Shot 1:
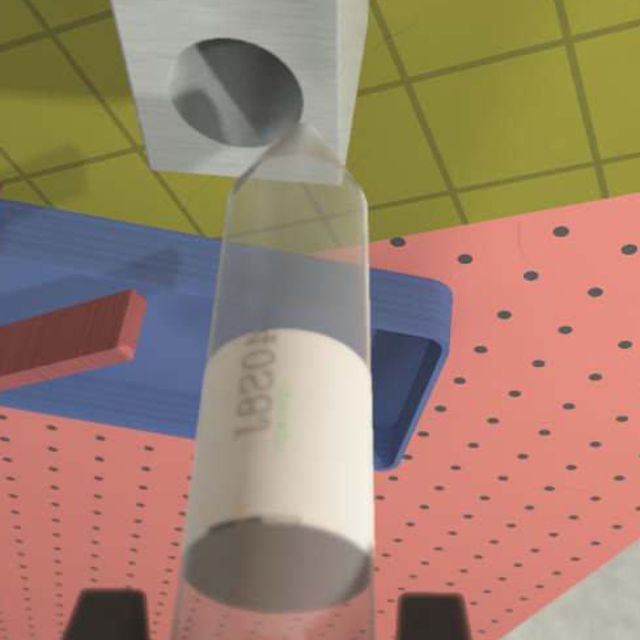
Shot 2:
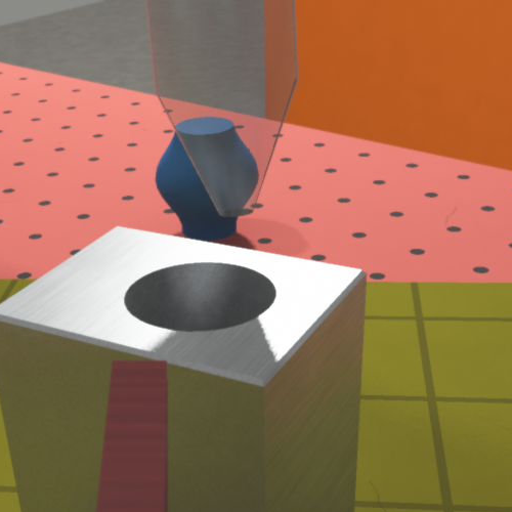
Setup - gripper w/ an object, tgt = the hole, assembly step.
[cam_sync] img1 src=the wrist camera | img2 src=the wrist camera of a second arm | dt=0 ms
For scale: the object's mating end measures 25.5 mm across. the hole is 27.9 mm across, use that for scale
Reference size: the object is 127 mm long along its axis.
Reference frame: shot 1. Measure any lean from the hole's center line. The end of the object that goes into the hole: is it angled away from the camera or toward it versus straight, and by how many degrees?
Away from the camera, 8°
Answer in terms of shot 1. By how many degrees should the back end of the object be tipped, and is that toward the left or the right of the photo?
4°, toward the left.
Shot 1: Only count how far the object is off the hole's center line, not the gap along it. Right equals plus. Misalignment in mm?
14.6 mm
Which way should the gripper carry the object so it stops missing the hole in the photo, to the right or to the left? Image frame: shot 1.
It should carry it to the left.
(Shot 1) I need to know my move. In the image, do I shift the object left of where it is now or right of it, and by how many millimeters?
Left of it, 14.6 mm
